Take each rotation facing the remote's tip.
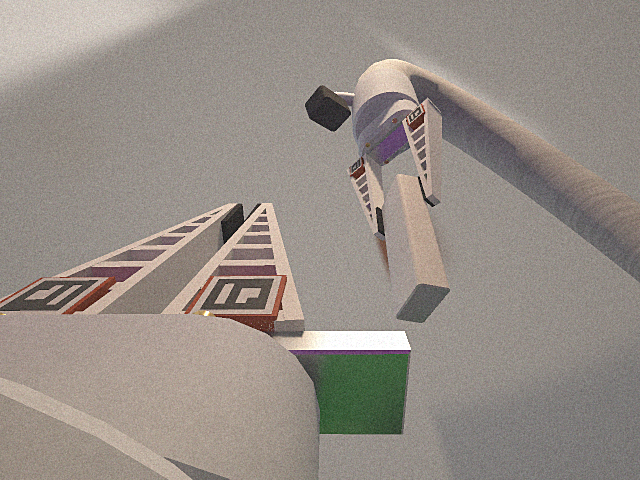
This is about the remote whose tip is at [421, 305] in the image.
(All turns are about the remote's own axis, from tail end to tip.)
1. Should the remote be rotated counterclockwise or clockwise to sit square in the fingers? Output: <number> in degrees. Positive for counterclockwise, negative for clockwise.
-29
